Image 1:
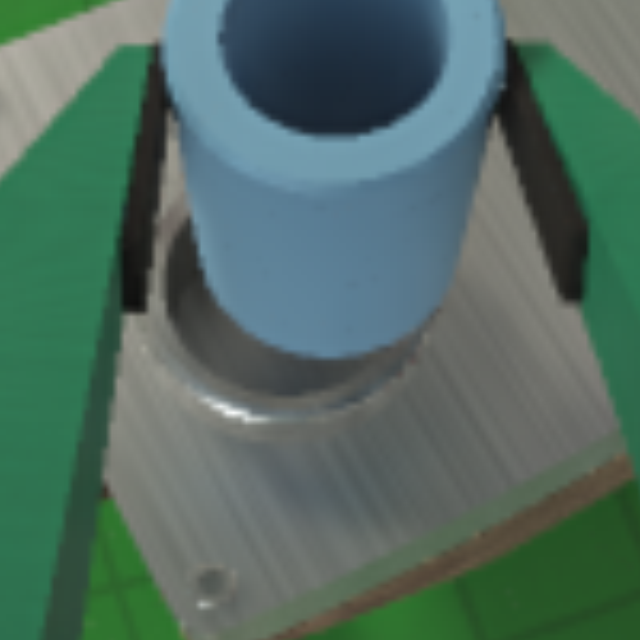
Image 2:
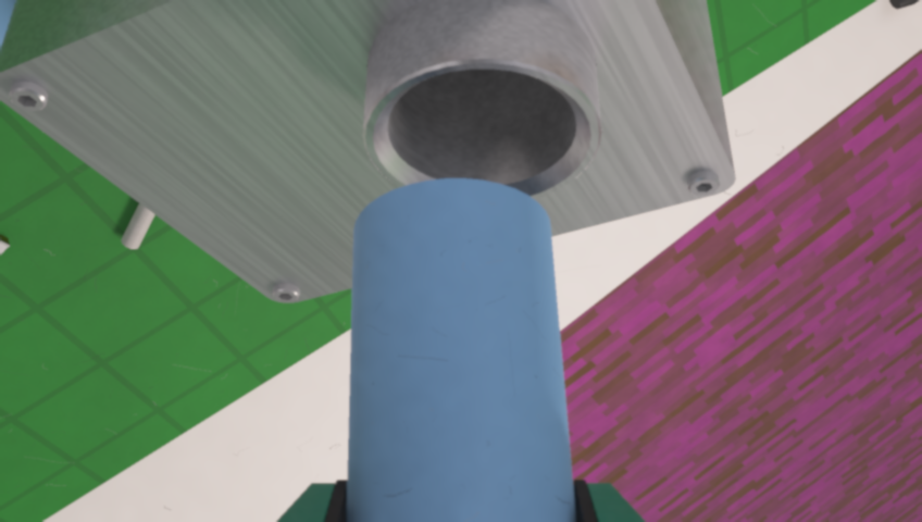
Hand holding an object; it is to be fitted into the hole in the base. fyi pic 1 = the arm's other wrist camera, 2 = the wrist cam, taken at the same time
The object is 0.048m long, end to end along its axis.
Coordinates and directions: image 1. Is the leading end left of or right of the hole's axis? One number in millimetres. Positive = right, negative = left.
4.2
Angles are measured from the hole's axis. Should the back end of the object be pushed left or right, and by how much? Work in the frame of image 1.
Right, 2°
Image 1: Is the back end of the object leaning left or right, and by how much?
Left, 2°
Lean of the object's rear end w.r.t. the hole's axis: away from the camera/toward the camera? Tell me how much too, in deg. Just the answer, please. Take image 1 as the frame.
away, 1 deg
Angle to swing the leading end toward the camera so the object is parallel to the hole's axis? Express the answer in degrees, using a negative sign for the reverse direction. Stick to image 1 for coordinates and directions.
-1
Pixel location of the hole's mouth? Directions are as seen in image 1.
(286, 276)
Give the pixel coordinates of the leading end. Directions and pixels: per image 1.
(329, 235)
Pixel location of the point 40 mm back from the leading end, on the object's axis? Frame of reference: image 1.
(333, 78)
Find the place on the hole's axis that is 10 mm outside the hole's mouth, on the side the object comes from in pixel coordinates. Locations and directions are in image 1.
(288, 251)
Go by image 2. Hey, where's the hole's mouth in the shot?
(481, 142)
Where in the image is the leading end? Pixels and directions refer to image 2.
(452, 233)
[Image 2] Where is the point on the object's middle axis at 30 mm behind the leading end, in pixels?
(458, 440)
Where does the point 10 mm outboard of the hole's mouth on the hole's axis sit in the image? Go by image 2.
(482, 198)
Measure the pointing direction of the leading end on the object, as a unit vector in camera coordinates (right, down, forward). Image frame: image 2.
[-0.03, -0.87, 0.49]
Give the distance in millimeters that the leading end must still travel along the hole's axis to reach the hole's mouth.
16.1 mm
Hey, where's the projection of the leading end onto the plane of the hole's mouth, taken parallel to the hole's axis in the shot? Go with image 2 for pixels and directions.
(453, 141)
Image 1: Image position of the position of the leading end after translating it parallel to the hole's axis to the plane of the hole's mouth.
(323, 277)
